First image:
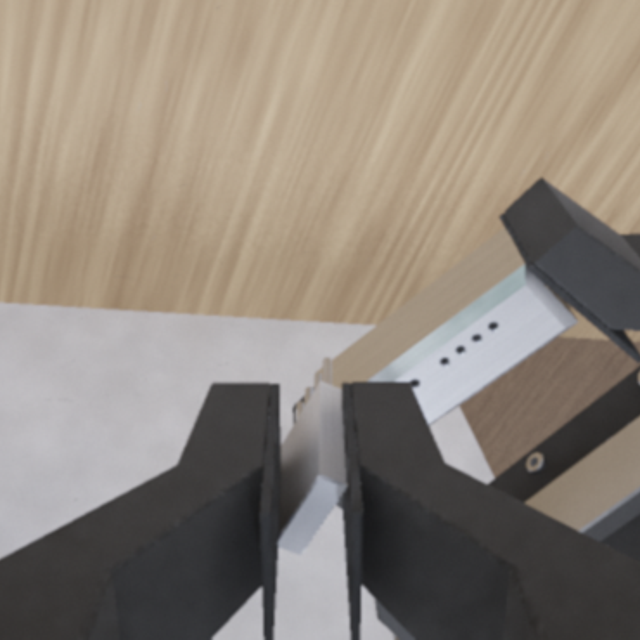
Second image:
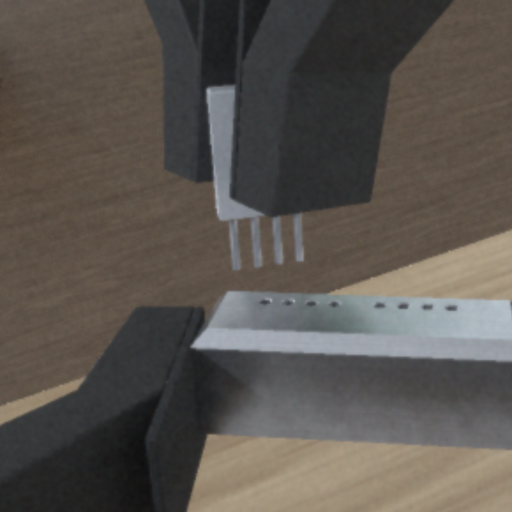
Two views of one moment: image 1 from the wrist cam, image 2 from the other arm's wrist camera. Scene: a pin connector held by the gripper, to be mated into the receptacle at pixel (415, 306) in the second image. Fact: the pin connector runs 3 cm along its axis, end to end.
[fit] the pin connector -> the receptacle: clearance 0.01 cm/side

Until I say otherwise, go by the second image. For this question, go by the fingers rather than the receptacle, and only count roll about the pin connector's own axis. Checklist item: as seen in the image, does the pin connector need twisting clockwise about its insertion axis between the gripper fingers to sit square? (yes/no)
No

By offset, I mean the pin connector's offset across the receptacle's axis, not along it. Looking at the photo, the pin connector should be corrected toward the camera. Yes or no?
Yes

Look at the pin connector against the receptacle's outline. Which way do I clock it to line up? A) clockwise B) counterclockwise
A

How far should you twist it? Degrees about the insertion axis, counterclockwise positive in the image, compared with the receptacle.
-21

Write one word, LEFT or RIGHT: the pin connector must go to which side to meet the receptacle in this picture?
RIGHT

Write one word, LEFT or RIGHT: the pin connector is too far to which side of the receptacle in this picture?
LEFT
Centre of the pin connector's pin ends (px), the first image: (313, 382)
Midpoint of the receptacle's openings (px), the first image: (468, 344)
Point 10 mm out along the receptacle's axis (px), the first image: (480, 381)
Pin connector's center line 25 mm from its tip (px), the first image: (310, 490)
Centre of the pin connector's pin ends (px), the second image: (268, 264)
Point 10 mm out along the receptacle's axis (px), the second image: (416, 243)
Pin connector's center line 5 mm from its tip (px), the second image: (266, 235)
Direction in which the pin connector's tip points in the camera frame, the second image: [0.03, 0.96, 0.28]
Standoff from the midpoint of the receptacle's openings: 0.2 mm
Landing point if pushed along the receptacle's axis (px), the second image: (268, 265)
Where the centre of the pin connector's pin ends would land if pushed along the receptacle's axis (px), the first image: (313, 381)

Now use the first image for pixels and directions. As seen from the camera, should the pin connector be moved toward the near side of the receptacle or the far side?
near

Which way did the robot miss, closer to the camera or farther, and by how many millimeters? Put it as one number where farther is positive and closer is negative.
+2.8 mm
